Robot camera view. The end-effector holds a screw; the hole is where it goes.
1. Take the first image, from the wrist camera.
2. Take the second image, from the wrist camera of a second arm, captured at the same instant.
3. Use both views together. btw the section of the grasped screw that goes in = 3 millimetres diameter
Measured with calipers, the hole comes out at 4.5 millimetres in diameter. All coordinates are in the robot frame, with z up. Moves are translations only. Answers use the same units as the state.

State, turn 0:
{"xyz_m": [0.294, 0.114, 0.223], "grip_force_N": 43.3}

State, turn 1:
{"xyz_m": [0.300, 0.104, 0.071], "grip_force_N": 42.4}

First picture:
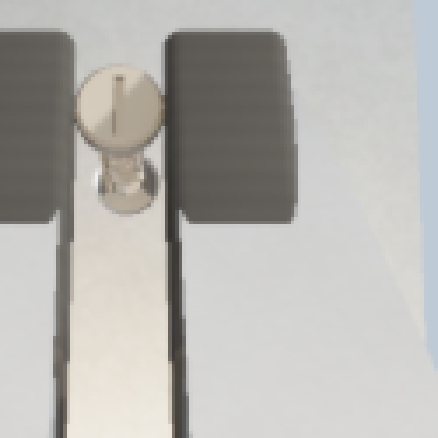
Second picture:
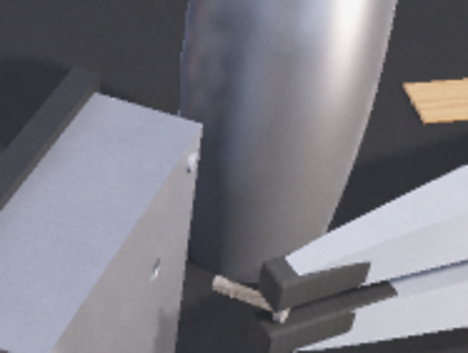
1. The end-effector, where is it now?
[0.300, 0.104, 0.071]

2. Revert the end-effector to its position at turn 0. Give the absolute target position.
[0.294, 0.114, 0.223]
